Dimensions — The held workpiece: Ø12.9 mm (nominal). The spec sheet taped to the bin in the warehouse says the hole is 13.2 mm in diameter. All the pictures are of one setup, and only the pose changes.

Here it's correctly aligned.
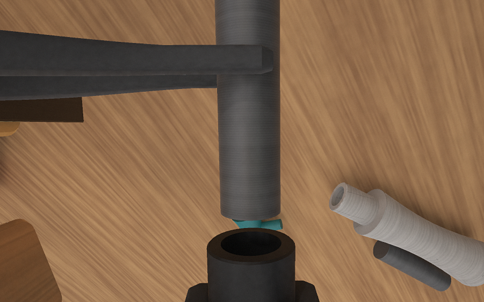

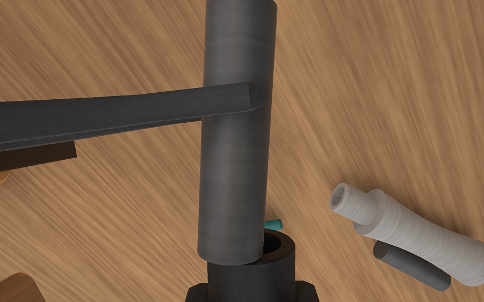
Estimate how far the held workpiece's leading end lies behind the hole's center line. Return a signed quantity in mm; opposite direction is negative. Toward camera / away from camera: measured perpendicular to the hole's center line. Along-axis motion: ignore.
-5.7
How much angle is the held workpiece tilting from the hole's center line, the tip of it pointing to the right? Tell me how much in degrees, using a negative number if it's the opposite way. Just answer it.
-4
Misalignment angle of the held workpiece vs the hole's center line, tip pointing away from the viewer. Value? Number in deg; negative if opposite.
-1
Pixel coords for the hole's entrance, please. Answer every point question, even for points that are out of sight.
(251, 242)
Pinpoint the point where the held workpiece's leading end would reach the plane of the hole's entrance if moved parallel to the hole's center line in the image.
(230, 254)
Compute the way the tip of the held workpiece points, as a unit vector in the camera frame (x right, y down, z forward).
[-0.05, 0.99, 0.10]

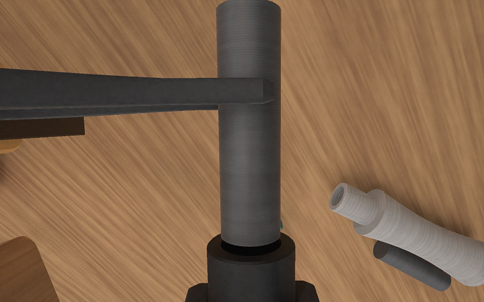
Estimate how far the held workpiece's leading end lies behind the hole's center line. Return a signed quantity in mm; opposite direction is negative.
0.0
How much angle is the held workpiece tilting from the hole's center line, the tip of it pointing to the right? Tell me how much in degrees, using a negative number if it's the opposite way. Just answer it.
0
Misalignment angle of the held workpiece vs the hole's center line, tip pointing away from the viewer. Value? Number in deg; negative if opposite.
0
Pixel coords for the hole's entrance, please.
(251, 242)
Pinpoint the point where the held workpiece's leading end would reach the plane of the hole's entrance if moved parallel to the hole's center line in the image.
(250, 242)
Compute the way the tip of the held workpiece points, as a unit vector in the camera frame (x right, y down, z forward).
[0.01, 0.99, 0.12]

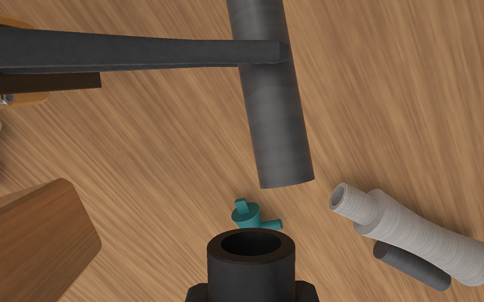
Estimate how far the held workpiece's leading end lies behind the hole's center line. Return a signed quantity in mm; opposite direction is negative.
6.2
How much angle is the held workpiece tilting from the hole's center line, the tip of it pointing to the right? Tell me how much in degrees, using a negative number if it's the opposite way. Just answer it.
10
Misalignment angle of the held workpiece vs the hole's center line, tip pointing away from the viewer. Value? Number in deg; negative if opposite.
-6
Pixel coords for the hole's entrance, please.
(251, 242)
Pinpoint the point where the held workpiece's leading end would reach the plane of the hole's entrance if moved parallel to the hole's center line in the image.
(287, 232)
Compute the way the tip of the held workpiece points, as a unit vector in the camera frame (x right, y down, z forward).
[0.18, 0.98, 0.01]

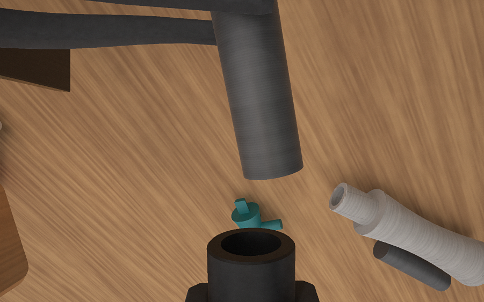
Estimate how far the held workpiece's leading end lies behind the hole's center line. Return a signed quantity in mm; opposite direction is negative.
0.4
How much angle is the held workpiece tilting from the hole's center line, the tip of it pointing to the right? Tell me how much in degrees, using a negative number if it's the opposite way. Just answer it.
10
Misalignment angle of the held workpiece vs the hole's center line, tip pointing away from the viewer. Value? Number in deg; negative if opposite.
5
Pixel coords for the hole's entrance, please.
(251, 242)
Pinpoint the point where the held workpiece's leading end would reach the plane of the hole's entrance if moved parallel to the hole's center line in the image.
(273, 241)
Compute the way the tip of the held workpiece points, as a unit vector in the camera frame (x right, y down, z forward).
[0.18, 0.96, 0.20]

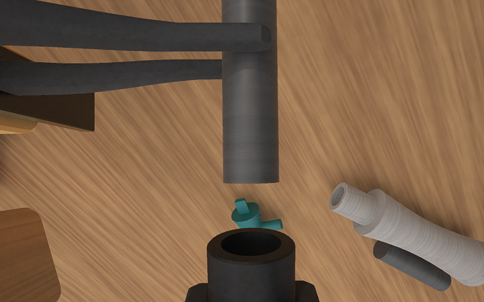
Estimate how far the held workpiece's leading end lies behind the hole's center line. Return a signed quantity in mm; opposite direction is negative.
4.9
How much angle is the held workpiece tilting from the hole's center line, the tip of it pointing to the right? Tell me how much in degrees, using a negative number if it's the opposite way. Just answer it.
0
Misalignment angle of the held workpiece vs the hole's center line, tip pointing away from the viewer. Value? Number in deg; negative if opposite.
-8
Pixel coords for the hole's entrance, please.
(251, 242)
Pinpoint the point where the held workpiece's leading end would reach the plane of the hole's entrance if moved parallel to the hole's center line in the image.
(251, 234)
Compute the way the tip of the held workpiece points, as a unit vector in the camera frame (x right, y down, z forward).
[0.01, 1.00, -0.03]

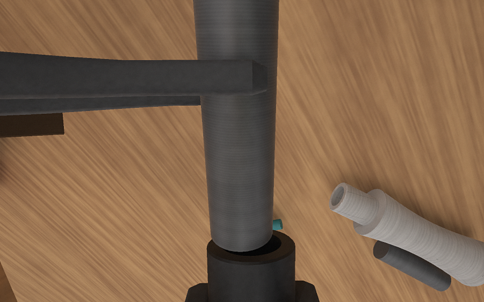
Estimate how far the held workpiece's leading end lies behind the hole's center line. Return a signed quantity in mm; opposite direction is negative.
-2.1
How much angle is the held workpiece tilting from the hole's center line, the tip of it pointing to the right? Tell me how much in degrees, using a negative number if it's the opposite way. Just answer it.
0
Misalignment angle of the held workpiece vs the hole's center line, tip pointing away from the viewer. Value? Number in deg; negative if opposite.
17
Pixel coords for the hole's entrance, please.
(251, 242)
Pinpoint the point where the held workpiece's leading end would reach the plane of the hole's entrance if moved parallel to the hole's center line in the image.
(242, 246)
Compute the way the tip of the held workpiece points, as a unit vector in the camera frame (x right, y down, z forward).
[0.00, 0.92, 0.40]

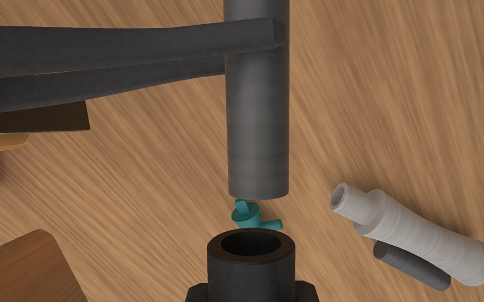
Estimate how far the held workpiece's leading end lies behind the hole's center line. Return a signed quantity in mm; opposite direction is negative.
0.1
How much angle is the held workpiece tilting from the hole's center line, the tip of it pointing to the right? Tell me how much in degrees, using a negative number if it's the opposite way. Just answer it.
0
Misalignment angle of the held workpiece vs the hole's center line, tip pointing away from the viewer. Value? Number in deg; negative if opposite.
2
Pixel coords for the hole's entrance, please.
(251, 242)
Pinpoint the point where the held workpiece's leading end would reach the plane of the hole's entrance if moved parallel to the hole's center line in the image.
(259, 242)
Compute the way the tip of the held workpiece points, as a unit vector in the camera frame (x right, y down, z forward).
[0.01, 0.99, 0.15]
